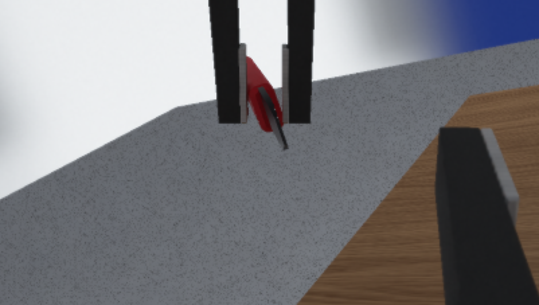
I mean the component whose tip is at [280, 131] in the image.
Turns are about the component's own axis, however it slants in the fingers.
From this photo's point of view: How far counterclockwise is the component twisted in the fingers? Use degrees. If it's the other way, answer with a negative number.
17.9
